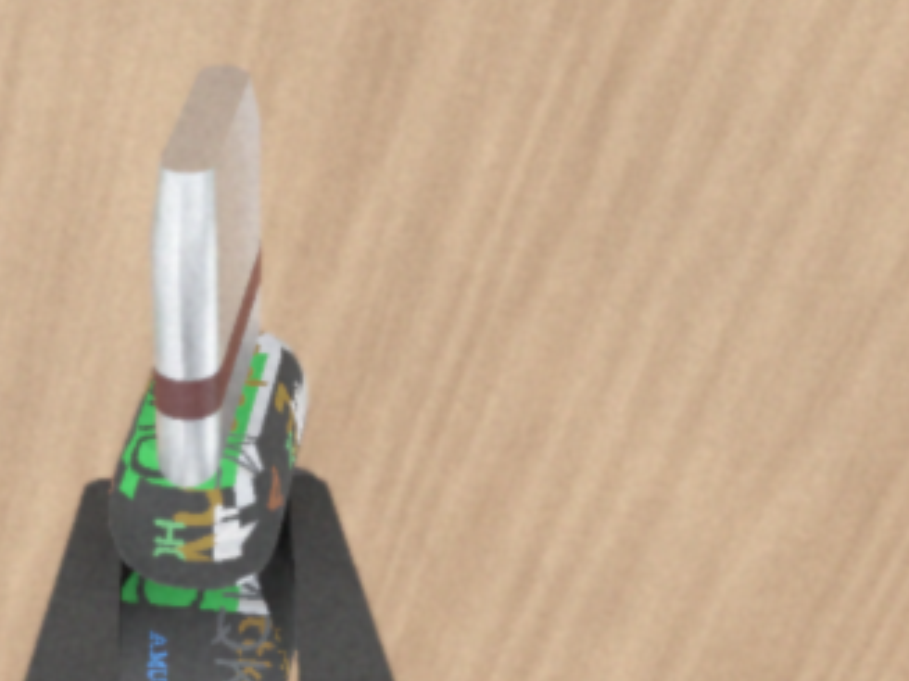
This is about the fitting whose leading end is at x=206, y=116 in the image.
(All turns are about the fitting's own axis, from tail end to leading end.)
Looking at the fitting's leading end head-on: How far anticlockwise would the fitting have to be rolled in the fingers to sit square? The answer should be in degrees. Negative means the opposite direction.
11
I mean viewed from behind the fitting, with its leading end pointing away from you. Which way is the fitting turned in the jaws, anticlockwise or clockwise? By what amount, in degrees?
anticlockwise, 11°
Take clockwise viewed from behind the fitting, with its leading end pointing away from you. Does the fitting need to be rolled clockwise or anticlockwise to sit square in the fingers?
clockwise
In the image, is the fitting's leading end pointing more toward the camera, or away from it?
toward
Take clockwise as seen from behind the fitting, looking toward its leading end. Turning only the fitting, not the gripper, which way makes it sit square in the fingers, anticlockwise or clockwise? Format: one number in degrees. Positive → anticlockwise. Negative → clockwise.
-11
